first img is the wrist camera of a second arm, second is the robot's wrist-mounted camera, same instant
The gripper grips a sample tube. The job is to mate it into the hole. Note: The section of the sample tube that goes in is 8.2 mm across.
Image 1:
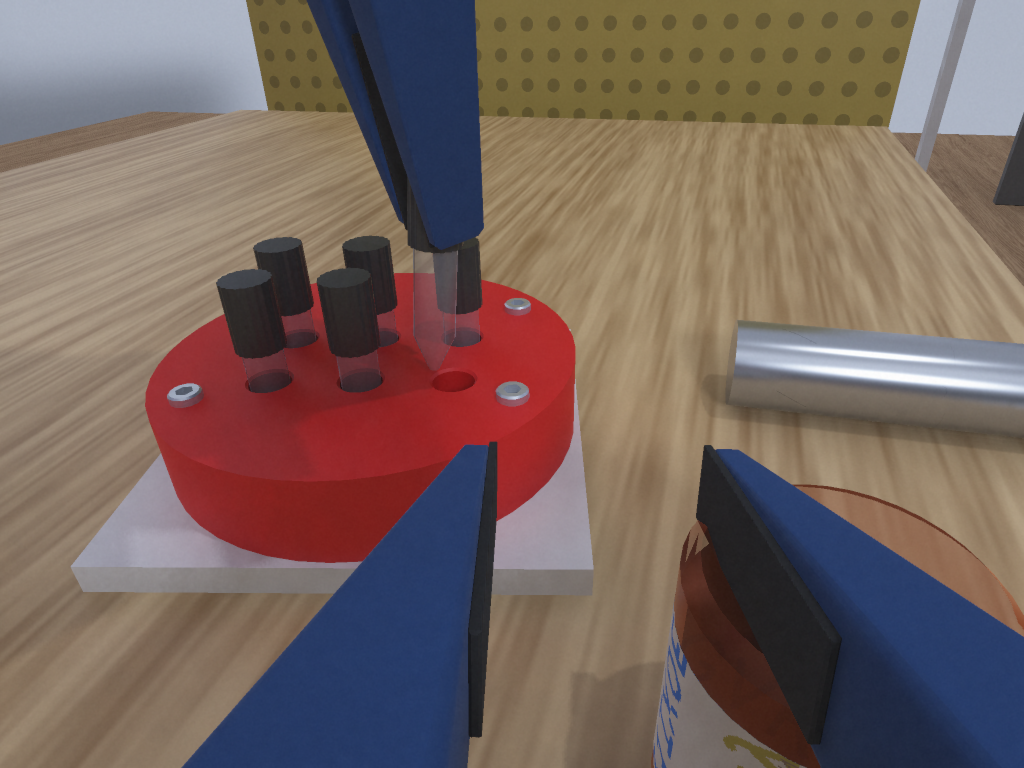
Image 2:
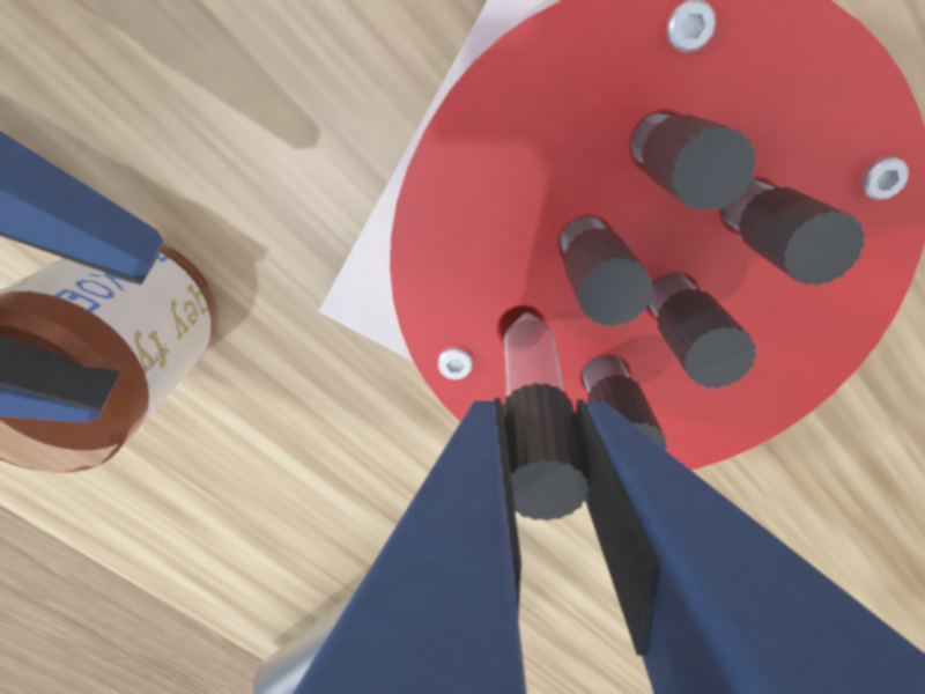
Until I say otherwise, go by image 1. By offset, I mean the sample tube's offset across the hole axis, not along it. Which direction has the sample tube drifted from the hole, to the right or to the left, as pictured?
It has drifted to the left.
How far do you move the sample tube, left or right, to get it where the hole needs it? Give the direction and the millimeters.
4 mm right
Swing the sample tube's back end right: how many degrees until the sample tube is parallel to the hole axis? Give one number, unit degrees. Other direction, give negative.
-6
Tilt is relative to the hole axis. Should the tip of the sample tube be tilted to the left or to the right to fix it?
The tip should be tilted to the right.
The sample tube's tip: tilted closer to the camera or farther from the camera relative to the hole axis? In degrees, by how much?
1 deg closer
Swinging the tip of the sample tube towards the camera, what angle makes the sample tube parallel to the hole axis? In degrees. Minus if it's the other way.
-1
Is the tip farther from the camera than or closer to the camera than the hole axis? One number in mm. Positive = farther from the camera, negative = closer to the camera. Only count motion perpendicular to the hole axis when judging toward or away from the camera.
-1
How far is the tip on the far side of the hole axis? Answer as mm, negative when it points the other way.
-1
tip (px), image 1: (434, 368)
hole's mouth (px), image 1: (453, 379)
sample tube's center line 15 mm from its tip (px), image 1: (435, 299)
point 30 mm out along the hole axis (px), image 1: (441, 240)
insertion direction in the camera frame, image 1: [0.03, 0.86, 0.52]
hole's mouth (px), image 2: (522, 328)
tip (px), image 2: (527, 318)
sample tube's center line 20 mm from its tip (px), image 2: (534, 386)
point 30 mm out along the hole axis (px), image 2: (539, 421)
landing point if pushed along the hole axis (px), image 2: (525, 309)
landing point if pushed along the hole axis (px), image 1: (435, 384)
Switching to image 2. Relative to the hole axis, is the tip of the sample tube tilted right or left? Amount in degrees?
3 deg right
